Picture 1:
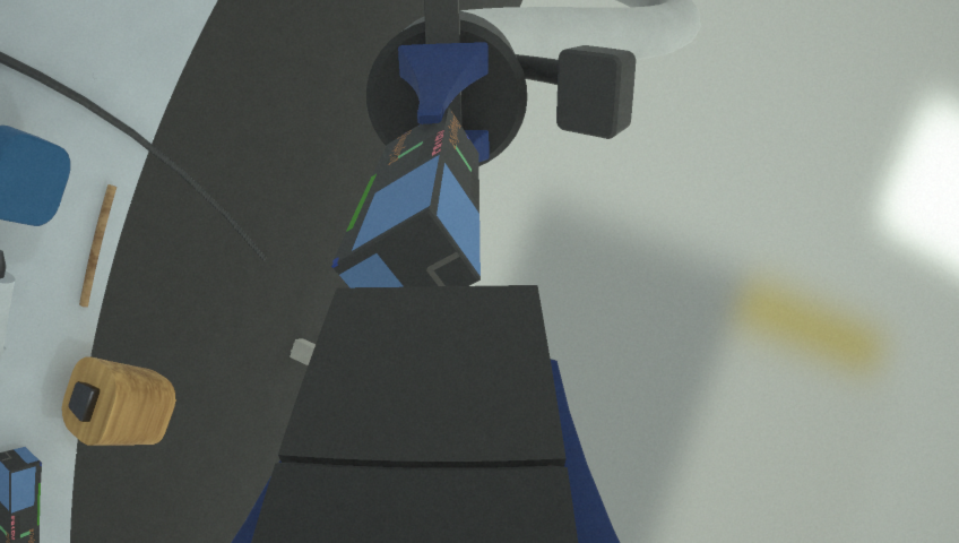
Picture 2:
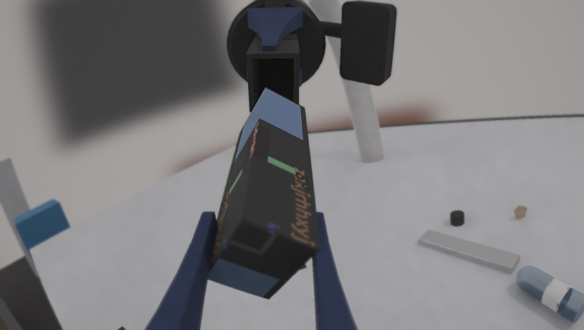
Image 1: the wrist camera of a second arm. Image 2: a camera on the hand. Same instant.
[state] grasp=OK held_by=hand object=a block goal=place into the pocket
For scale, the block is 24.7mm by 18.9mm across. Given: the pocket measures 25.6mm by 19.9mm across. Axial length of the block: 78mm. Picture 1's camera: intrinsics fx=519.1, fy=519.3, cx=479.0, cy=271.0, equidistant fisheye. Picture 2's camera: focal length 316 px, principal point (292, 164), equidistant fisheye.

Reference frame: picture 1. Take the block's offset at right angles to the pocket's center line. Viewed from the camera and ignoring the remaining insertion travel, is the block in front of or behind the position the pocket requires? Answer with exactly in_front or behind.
behind

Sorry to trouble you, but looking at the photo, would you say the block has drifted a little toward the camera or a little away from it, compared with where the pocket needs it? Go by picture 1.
away

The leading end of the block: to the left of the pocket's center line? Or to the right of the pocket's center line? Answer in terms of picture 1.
left

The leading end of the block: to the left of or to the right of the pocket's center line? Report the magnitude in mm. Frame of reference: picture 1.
8.4 mm left

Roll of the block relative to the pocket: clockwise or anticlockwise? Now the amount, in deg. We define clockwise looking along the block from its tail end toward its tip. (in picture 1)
30 deg clockwise

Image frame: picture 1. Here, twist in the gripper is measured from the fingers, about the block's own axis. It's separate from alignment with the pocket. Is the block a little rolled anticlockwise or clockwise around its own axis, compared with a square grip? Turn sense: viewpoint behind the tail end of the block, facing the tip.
clockwise

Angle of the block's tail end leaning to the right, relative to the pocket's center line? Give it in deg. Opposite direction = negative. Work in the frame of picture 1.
0
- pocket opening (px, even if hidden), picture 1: (440, 347)
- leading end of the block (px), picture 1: (404, 274)
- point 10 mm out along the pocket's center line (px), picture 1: (443, 311)
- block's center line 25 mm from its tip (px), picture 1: (416, 218)
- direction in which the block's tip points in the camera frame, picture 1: [0.01, 0.54, -0.84]
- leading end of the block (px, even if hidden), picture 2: (271, 119)
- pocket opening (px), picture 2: (273, 83)
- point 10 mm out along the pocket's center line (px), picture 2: (272, 90)
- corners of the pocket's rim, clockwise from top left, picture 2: (251, 58), (294, 58), (293, 107), (254, 108)
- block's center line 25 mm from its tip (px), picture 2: (268, 149)
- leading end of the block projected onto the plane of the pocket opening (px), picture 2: (273, 100)
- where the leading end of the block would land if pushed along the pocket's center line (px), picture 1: (389, 348)
